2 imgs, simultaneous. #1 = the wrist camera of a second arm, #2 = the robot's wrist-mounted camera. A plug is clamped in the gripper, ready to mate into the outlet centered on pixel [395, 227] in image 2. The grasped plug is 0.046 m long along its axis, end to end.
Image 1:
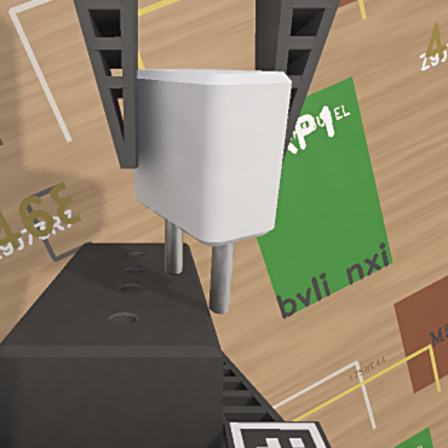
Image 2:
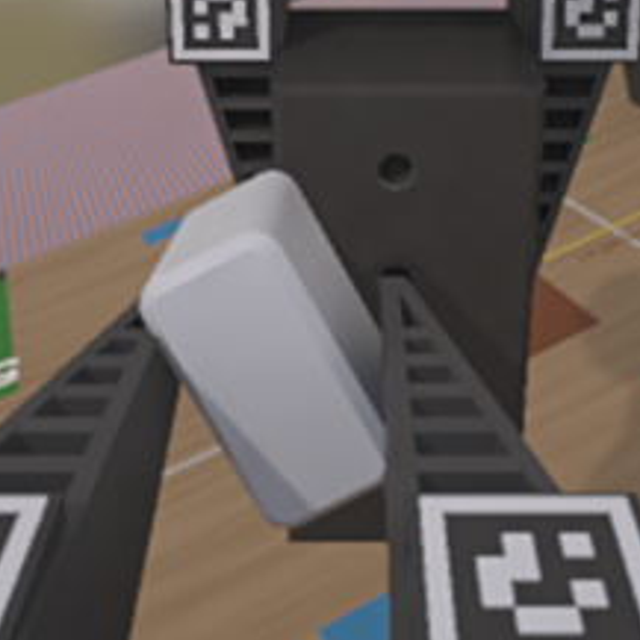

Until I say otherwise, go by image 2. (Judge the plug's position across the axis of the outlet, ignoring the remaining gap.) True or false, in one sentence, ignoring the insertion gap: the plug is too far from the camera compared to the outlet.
True, it is too far from the camera.
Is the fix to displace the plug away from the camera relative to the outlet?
No
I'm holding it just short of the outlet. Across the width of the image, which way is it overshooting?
To the left.
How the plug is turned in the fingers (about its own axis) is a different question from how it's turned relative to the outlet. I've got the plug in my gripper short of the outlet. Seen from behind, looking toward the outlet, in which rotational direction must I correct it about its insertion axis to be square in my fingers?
Clockwise
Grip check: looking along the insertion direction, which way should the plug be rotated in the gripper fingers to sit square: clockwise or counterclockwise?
Clockwise
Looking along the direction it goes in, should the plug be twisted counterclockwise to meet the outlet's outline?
No.
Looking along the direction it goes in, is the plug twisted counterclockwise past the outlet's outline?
Yes.
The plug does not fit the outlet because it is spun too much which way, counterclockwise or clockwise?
counterclockwise
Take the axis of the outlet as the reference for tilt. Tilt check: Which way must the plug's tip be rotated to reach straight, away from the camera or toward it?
The tip must be rotated 12° toward the camera.
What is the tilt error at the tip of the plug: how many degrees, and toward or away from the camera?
12° away from the camera
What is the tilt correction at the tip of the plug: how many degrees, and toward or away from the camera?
12° toward the camera
